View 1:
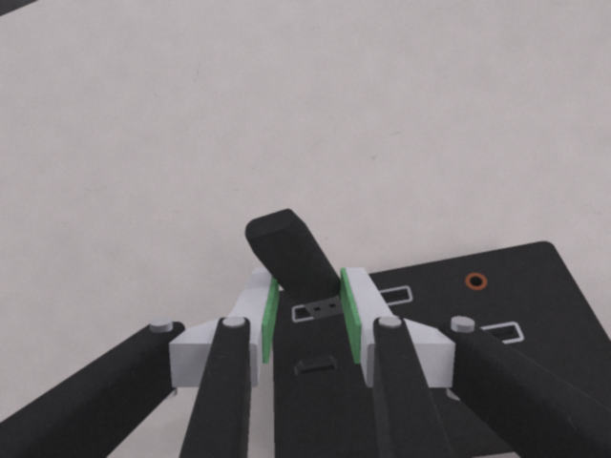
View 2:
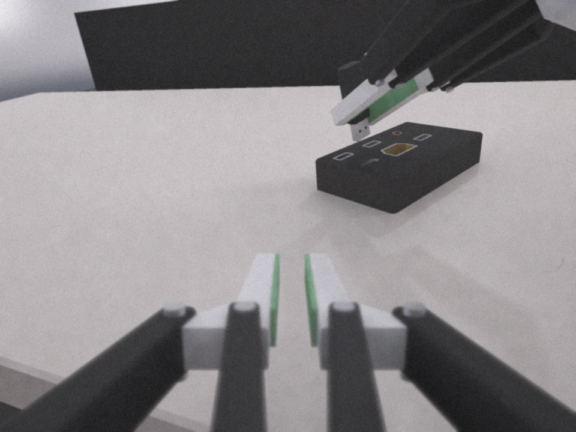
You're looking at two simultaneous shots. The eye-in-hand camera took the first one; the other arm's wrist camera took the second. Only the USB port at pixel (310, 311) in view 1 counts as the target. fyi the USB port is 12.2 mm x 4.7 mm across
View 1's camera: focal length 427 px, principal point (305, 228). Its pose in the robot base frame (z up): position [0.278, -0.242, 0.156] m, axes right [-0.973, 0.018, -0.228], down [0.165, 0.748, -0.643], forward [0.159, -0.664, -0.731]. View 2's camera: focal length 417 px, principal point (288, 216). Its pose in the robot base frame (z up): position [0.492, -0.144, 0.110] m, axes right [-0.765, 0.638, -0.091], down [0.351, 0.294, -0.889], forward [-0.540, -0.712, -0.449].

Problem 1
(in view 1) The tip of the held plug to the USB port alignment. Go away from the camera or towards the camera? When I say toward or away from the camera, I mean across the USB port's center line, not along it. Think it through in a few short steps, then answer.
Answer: View 1: lower end at (330, 310), USB port at (310, 311)
View 2: lower end at (361, 137), USB port at (343, 156)
Let g be the gap along the axis, d the offset away from view 1's camera, and s the offset to the right in view 1
s ≈ 6.6 mm
In view 1 it looks -2.4 mm out along the axis: 0.54 g + 0.84 d - 0.03 s = -2.4
In view 2 it looks 11.1 mm out along the axis: 0.94 g + 0.15 d + 0.29 s = 11.1
Solving: g = 11.4 mm, d = -9.9 mm
=> away
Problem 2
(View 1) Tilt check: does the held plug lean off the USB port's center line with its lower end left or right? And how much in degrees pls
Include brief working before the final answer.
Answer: Lower end at (330, 310)
30 mm back along its center line: (293, 257)
If it were straight, that would be at (311, 256)
The difference has a component of 17.2 px left
At about 3.52 px/mm, that's 17.2 / 3.52 = 4.9 mm
Its rear end leans asin(4.9 / 30) = 9° that way, so its lower end points right
=> 9° right
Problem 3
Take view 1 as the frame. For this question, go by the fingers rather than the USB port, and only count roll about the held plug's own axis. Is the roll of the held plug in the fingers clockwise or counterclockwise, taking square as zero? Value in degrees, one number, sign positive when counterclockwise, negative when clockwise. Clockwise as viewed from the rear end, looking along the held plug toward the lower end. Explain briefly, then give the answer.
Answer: Across its lower end, its midline runs from (314, 314) to (347, 306)
Square in the fingers, that would run from (314, 314) to (347, 306)
So it's rolled about 0°
=> 0
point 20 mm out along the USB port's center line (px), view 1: (297, 281)
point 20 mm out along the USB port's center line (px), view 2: (342, 125)
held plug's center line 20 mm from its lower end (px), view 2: (356, 107)
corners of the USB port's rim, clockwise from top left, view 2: (334, 158), (346, 152), (352, 154), (339, 159)
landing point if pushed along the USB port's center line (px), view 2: (361, 154)
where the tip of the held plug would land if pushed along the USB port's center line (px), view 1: (336, 326)
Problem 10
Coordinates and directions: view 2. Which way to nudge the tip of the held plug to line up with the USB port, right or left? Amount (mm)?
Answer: 11.7 mm left
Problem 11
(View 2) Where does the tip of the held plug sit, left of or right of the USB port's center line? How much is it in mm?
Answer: 11.7 mm right
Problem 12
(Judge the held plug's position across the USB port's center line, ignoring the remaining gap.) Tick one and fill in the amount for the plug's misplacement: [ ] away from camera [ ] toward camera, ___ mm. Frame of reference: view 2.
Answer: Away from camera, 1.7 mm
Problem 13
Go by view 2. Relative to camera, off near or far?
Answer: Far
